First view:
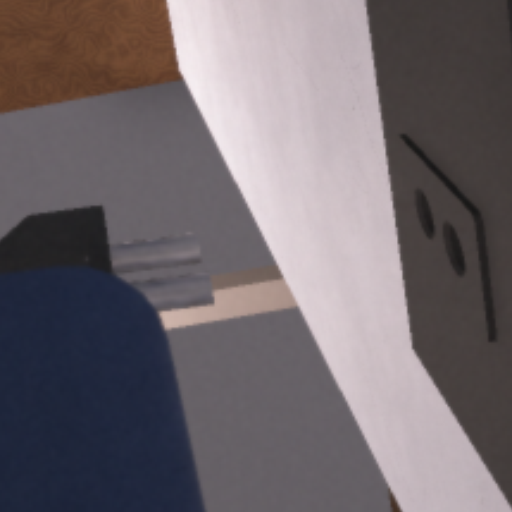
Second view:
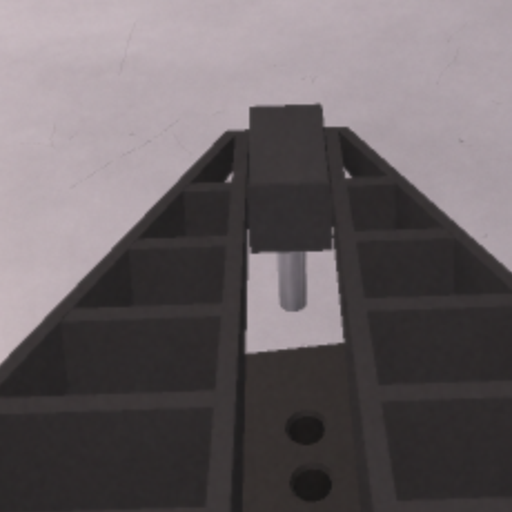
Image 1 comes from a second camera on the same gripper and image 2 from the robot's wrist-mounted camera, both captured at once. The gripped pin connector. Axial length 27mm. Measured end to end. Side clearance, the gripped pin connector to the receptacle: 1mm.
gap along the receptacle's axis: 35.9 mm
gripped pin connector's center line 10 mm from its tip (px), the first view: x=140, y=275
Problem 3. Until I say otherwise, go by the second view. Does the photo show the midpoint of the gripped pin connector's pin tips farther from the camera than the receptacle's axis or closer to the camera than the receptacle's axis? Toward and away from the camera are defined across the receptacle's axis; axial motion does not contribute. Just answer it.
farther
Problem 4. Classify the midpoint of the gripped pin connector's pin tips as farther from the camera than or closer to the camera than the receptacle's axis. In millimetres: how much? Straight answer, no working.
1.4 mm farther
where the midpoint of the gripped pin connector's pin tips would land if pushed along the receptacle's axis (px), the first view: x=435, y=226
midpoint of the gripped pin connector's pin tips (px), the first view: x=204, y=267
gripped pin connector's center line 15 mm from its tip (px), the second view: x=289, y=202
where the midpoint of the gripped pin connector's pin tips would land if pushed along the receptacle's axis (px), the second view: x=308, y=447
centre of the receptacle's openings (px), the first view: x=438, y=230
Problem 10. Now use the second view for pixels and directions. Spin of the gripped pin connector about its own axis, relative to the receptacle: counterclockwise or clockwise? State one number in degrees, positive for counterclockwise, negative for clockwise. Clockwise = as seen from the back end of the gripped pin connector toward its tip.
-2.6
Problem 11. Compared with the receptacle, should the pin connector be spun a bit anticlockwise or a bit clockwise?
anticlockwise
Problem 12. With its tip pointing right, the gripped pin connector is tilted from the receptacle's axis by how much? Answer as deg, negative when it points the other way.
-2.8
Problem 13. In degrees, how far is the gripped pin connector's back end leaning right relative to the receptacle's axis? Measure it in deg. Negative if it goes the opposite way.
2.8
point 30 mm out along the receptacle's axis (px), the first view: x=243, y=264
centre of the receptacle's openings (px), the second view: x=309, y=453
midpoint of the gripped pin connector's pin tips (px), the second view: x=292, y=278
